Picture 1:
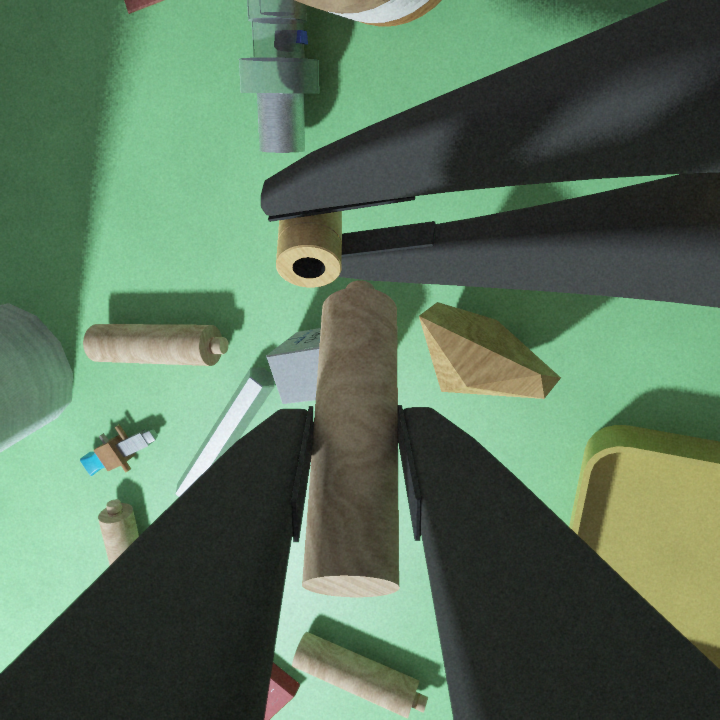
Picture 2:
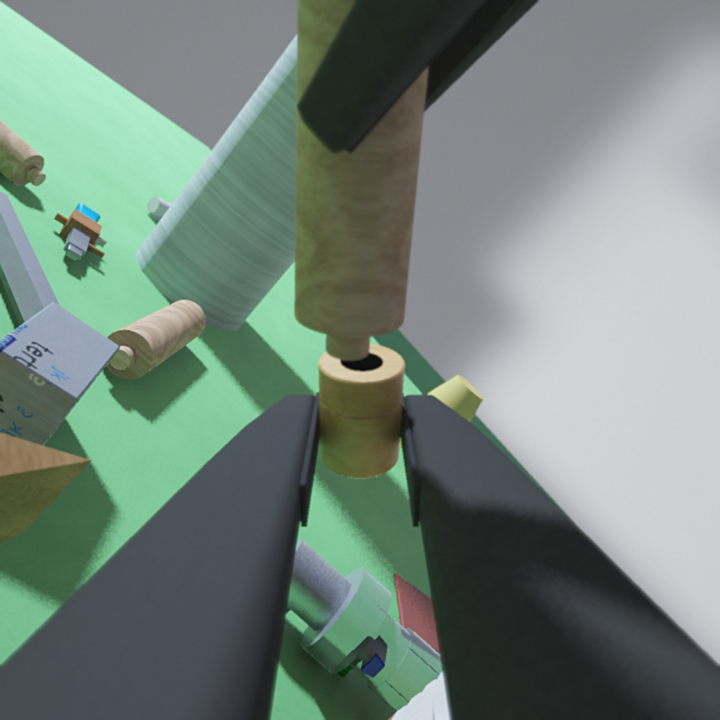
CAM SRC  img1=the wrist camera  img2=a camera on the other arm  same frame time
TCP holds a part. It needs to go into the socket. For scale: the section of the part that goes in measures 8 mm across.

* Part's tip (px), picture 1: (360, 289)
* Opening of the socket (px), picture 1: (308, 268)
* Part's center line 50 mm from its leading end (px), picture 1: (354, 466)
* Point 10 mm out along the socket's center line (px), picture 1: (307, 297)
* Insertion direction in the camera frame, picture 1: [-0.01, -0.86, 0.52]
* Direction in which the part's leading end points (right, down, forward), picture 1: [0.03, -0.85, 0.53]
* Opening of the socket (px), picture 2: (361, 361)
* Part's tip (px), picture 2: (347, 351)
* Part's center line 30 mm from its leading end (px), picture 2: (356, 181)
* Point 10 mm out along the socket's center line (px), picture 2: (363, 317)
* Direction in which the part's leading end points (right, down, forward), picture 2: [-0.06, 0.90, 0.44]
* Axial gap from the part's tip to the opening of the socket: 9 mm
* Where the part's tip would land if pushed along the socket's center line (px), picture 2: (346, 395)
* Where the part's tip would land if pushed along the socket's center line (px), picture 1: (359, 262)

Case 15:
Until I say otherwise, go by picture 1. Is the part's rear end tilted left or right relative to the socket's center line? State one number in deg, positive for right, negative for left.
-2

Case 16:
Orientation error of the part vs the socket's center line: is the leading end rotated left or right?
Right

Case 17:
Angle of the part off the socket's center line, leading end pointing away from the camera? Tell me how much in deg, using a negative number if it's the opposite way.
1

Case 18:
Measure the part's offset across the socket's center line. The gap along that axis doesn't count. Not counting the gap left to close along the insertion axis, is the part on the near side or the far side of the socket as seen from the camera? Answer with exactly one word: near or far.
near

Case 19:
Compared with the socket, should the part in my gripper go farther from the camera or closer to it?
It should go farther from the camera.
